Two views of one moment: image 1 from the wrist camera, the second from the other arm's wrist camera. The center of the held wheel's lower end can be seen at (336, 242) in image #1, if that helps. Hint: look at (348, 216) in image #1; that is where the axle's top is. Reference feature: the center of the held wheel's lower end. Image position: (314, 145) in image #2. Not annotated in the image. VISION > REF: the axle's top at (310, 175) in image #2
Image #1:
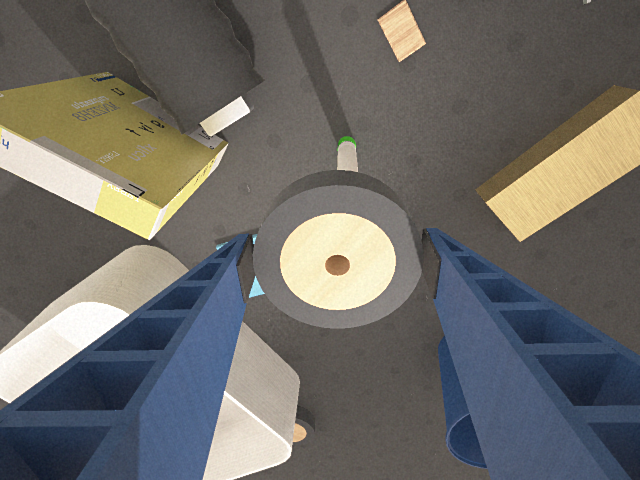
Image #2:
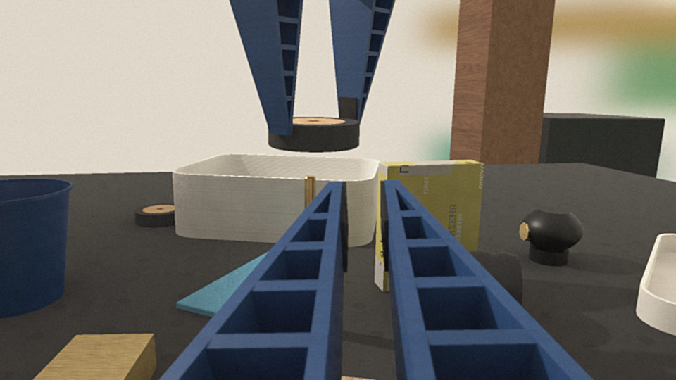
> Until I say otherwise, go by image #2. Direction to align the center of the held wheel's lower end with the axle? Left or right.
Left
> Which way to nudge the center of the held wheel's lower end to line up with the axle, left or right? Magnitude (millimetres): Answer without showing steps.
Left, 2.1 mm
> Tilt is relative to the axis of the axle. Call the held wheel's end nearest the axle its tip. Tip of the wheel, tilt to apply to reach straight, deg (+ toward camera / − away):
2°
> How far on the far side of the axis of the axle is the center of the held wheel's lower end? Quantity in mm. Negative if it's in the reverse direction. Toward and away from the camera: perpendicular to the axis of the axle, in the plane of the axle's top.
+3.8
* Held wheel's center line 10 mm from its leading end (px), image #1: (337, 259)
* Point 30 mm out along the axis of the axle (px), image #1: (350, 262)
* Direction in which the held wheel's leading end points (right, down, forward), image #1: [0.02, -0.49, 0.87]
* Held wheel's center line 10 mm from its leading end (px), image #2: (314, 127)
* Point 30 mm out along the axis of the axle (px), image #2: (310, 121)
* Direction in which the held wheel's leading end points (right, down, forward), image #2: [-0.02, 0.97, 0.24]
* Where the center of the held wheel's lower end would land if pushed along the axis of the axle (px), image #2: (313, 174)
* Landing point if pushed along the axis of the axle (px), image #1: (337, 219)
